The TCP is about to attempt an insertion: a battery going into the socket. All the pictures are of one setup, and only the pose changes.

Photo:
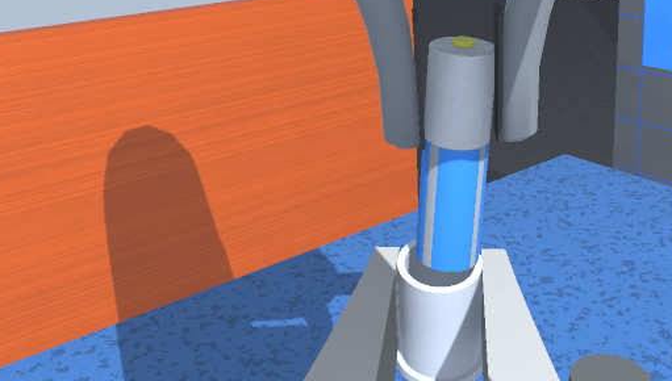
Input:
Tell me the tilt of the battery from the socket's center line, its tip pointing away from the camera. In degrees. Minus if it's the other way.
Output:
-10

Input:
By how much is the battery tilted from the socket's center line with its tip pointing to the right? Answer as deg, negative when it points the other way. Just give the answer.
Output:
-4
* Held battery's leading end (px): [446, 255]
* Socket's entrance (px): [439, 262]
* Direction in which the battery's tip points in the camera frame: [-0.04, 0.95, 0.31]
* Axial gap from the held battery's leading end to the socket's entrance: 1.3 mm

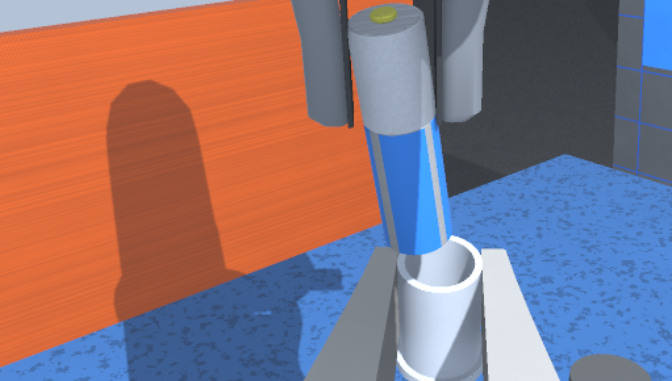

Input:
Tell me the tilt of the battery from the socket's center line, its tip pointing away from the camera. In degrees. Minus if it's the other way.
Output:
0

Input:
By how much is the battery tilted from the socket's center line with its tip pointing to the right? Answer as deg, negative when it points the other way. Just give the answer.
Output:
6
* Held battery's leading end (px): [418, 233]
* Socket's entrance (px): [439, 262]
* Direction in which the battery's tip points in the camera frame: [0.15, 0.88, 0.46]
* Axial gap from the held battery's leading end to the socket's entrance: 14.8 mm

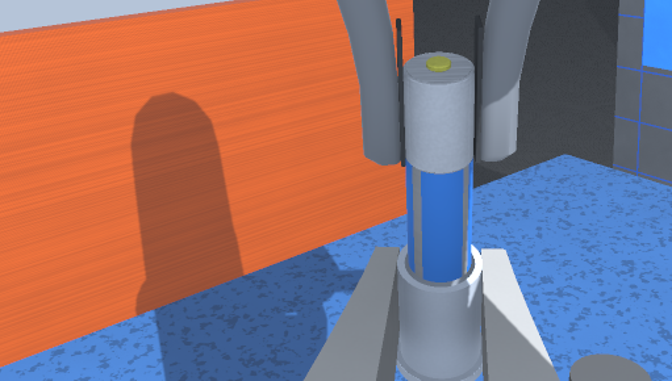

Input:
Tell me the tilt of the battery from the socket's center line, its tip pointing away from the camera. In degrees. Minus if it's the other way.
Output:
0

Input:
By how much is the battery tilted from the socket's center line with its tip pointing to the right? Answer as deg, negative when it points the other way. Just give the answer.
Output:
0
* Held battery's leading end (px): [439, 261]
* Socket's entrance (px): [439, 262]
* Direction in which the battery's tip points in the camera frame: [0.04, 0.89, 0.46]
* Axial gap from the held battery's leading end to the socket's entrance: 0.1 mm

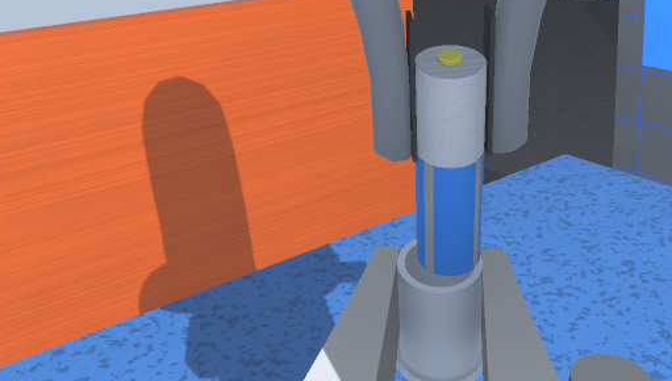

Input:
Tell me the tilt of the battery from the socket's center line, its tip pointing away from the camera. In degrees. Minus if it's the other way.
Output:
2

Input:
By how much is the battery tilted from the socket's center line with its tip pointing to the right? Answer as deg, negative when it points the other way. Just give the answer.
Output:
0
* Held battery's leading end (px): [448, 254]
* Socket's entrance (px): [439, 262]
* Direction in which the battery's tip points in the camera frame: [0.04, 0.87, 0.49]
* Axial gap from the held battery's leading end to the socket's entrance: 2.2 mm

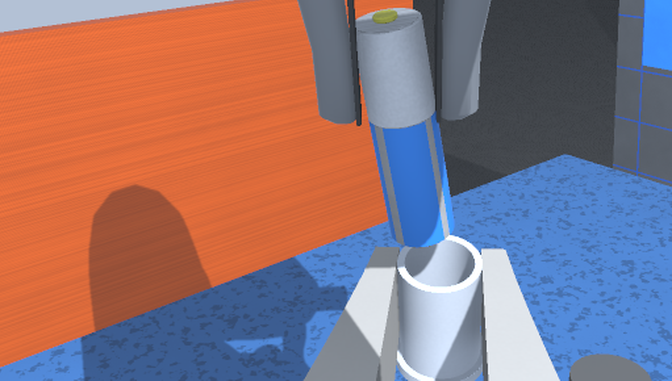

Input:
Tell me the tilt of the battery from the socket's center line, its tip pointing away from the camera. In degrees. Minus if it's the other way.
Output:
-4

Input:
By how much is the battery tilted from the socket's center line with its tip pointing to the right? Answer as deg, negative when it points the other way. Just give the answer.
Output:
8
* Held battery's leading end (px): [422, 228]
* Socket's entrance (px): [439, 262]
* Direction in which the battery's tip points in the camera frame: [0.17, 0.91, 0.39]
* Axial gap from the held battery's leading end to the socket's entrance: 9.5 mm

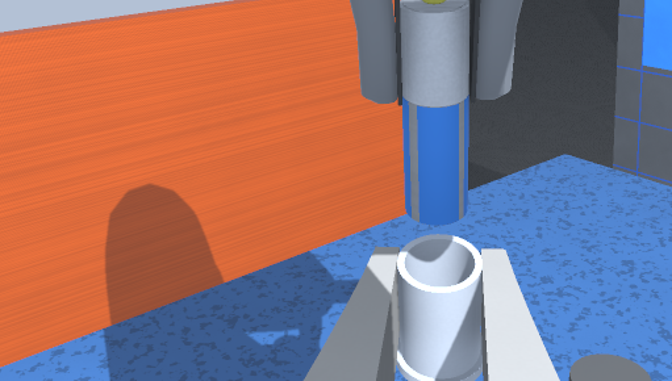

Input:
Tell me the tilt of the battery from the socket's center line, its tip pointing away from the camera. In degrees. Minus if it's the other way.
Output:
-4

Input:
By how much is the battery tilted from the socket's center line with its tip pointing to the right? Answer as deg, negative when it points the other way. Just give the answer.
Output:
0
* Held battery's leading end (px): [436, 208]
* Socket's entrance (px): [439, 262]
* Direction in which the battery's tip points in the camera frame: [0.04, 0.91, 0.40]
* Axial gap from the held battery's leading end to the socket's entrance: 10.4 mm

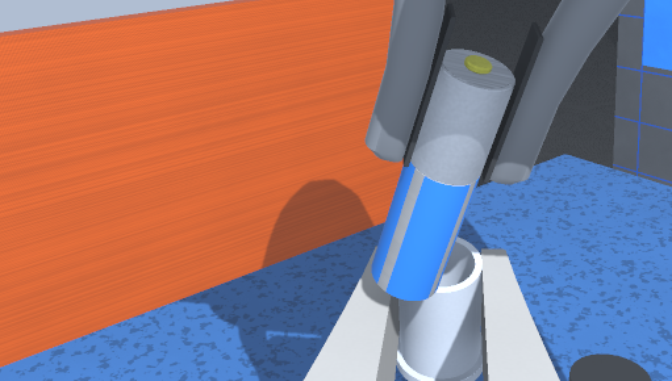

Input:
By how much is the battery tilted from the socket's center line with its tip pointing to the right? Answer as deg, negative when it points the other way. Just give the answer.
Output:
-16
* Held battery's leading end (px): [404, 276]
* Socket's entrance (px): [439, 262]
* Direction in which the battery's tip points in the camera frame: [-0.24, 0.86, 0.46]
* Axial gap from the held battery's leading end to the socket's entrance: 9.6 mm

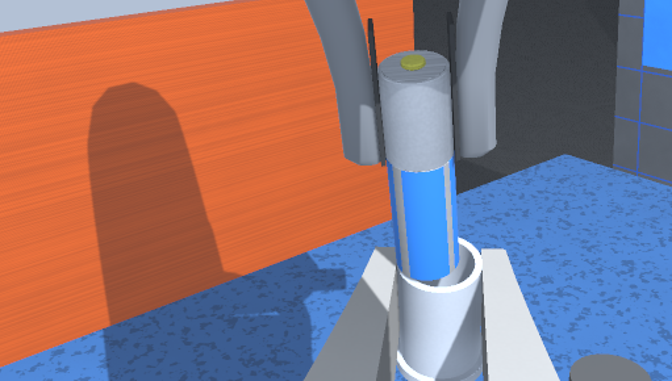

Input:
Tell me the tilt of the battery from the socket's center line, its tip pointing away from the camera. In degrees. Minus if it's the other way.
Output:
0

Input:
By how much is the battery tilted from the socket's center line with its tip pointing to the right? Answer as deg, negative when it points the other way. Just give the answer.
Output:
3
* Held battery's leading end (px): [427, 259]
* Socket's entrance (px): [439, 262]
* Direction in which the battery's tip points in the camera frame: [0.09, 0.88, 0.46]
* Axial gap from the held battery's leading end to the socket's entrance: 0.9 mm
